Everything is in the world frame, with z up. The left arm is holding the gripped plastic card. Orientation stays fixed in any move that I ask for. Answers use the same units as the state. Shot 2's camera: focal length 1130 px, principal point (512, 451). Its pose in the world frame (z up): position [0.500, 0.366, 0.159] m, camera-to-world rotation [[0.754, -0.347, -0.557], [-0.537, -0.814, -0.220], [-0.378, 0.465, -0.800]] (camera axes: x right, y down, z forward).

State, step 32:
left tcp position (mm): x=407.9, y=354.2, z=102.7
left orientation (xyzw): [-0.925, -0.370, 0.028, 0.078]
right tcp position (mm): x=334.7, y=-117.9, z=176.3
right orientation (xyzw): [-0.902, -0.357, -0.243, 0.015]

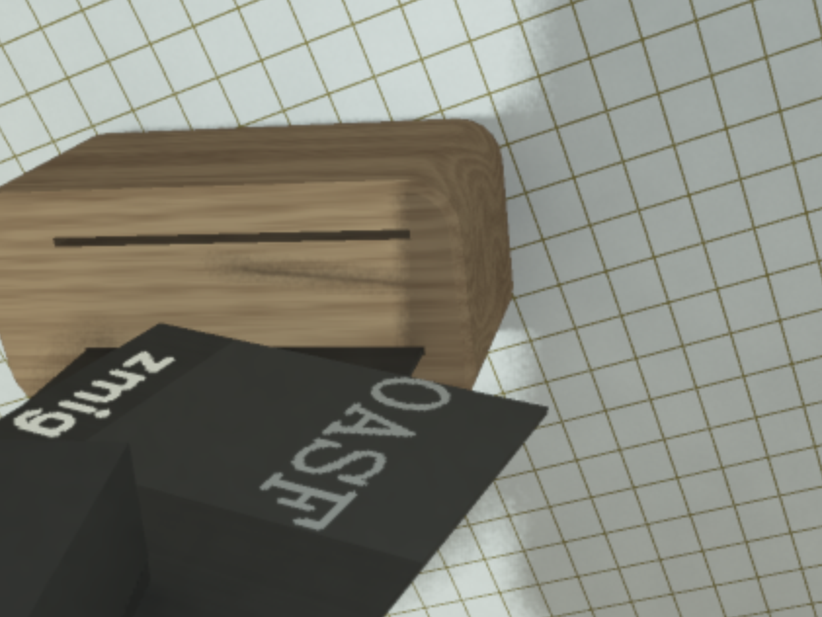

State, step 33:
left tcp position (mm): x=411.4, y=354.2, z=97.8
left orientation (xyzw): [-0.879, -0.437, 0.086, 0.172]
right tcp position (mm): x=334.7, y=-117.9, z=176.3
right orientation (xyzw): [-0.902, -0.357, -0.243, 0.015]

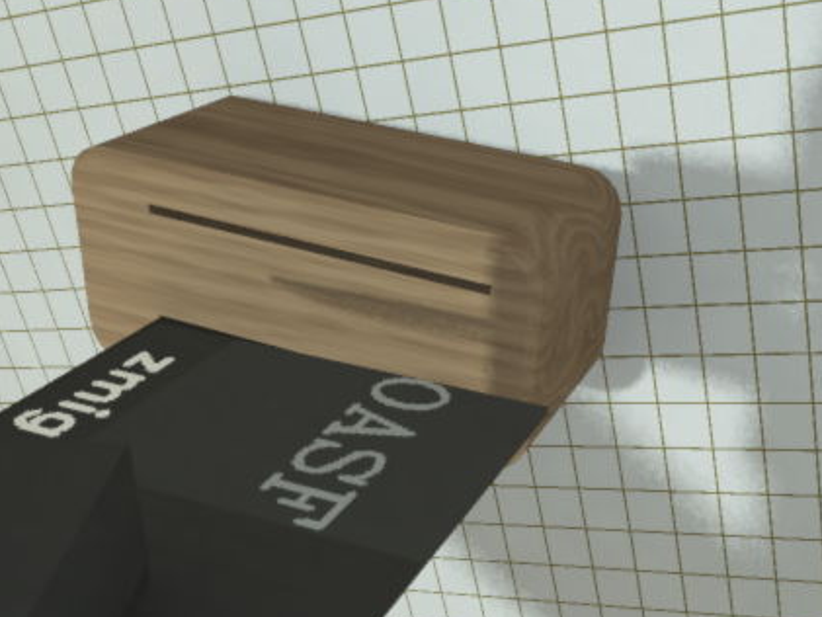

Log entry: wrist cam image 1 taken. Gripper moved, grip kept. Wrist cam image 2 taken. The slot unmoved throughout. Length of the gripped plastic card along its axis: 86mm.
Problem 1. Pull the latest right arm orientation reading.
[-0.902, -0.357, -0.243, 0.015]

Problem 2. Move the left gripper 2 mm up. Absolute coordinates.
x=411.4, y=354.2, z=99.8

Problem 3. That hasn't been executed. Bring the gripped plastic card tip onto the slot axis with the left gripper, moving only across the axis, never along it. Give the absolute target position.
x=401.6, y=368.5, z=97.8
